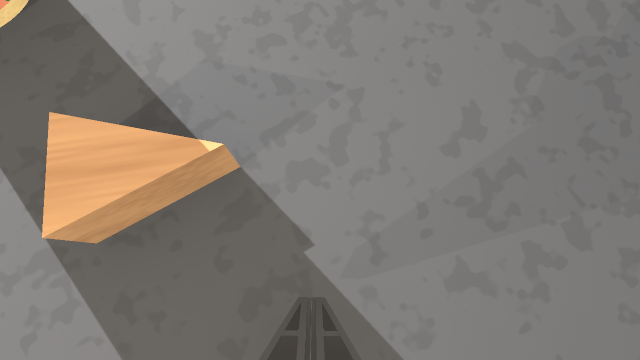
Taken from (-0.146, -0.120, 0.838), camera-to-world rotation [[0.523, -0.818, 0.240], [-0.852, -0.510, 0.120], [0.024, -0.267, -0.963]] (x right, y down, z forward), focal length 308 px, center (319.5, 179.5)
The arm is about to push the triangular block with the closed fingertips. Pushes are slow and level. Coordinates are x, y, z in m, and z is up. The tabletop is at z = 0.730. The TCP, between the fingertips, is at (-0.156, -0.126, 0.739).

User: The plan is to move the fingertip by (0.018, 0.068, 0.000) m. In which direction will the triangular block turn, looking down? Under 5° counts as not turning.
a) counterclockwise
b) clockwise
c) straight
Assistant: a

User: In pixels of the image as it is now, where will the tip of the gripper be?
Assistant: (170, 147)
